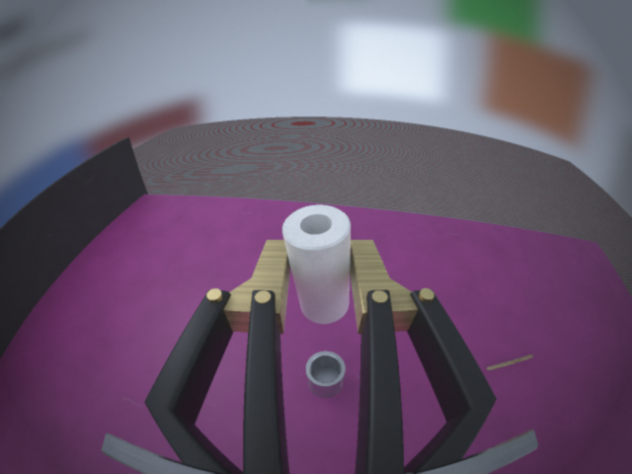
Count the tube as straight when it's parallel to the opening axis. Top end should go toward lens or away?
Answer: away

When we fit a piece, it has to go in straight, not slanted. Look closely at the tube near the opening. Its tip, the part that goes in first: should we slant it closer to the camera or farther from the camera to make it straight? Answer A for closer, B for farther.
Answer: A

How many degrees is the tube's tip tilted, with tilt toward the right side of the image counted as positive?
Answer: 3°

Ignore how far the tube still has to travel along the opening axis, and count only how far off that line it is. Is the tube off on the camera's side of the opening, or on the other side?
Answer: the camera's side

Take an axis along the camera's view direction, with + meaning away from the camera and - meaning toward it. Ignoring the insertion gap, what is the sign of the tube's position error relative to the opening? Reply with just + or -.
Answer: -
